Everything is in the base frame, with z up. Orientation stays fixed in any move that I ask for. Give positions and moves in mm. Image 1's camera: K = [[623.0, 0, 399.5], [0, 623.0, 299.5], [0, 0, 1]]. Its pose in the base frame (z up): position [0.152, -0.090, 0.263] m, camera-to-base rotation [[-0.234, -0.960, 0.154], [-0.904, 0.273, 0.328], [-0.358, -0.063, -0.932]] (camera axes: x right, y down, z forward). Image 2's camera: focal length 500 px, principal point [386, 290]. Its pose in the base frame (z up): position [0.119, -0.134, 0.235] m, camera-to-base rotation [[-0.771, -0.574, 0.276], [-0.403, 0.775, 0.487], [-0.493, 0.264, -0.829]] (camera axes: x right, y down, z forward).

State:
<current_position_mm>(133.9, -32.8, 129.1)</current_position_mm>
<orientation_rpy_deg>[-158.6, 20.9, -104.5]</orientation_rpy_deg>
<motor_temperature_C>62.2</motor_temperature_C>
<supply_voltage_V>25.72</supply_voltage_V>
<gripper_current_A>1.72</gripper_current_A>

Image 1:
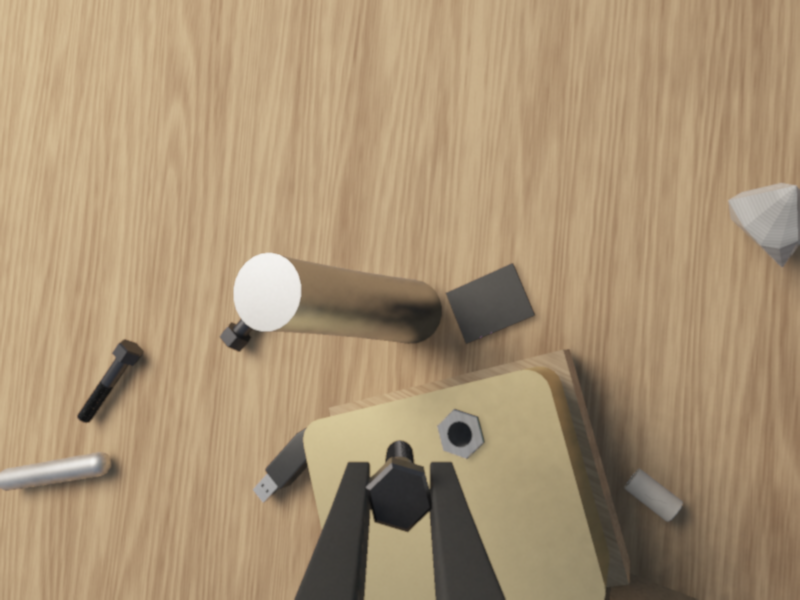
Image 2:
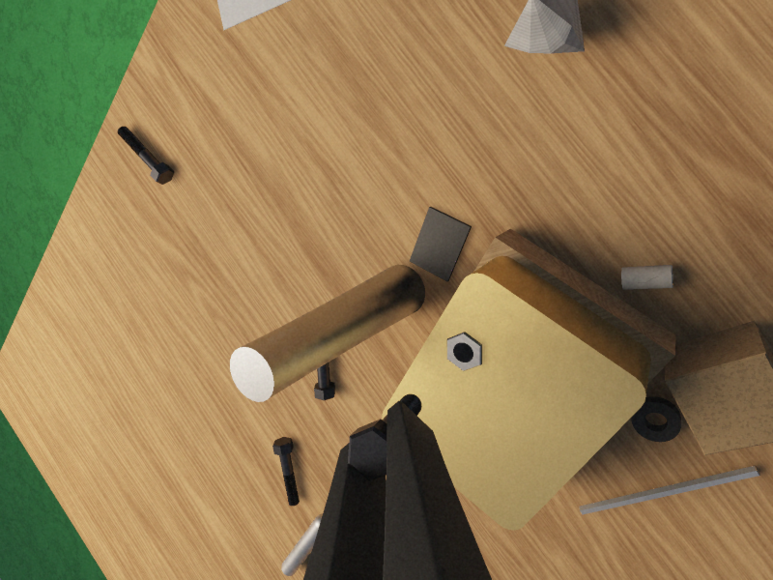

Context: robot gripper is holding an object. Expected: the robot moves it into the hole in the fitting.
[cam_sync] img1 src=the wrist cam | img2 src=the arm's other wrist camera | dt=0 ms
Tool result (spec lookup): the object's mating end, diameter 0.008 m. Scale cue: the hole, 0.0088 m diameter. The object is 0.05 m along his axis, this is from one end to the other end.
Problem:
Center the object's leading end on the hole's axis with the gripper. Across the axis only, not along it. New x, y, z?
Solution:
(132.7, -39.7, 129.1)
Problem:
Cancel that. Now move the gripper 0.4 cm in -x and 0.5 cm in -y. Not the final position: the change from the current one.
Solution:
(-4.0, -5.0, 0.0)
